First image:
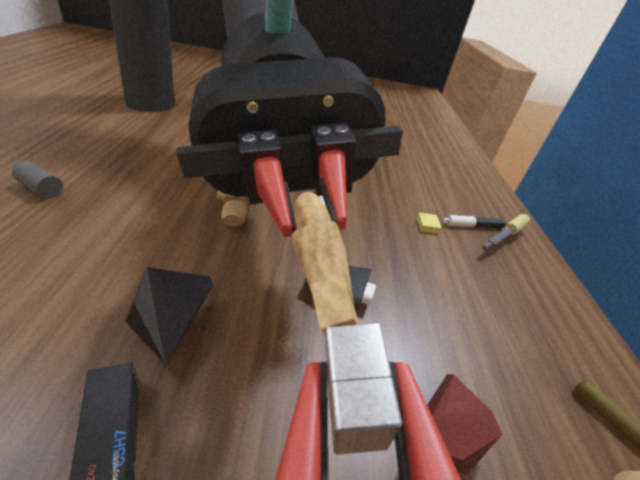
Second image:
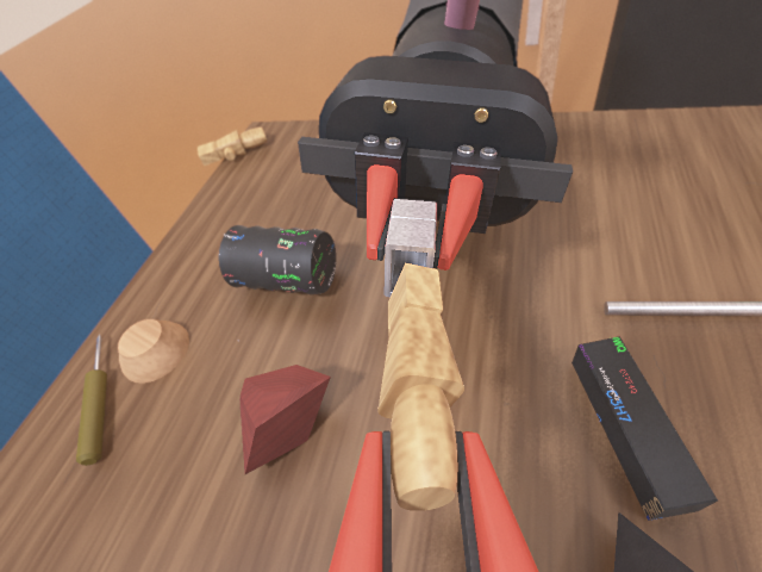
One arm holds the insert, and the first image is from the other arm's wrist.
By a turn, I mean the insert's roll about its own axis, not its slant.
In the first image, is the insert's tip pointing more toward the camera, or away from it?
Toward
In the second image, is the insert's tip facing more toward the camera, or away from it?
Away
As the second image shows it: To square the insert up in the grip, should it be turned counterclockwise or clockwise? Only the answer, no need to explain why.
Counterclockwise
